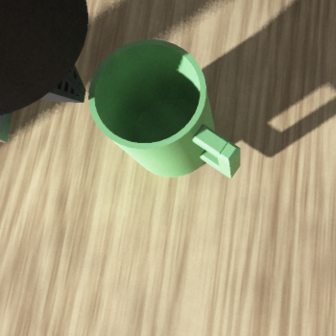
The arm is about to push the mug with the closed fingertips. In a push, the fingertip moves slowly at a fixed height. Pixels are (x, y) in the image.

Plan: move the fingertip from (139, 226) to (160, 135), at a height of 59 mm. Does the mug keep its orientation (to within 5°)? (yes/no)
yes
